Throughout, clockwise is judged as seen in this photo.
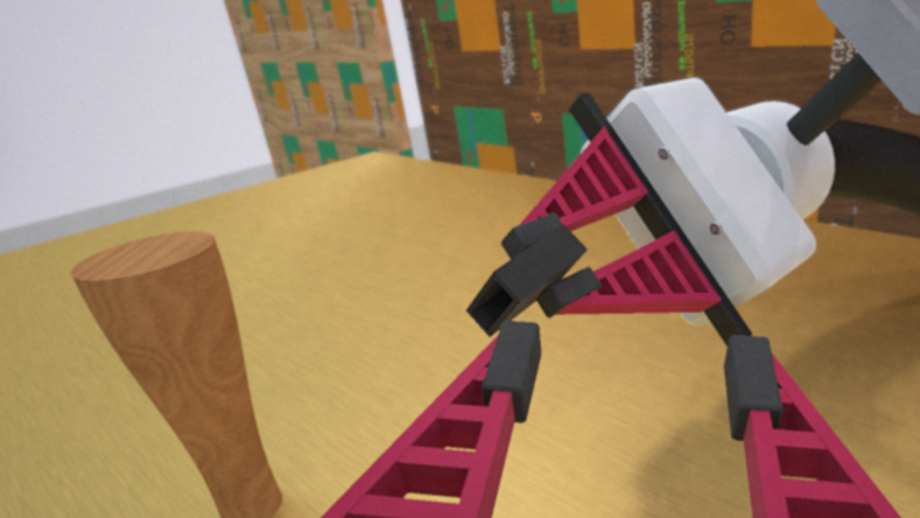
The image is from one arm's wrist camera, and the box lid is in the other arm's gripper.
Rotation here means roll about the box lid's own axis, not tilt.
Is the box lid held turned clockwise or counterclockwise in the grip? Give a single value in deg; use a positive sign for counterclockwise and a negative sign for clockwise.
+4.4
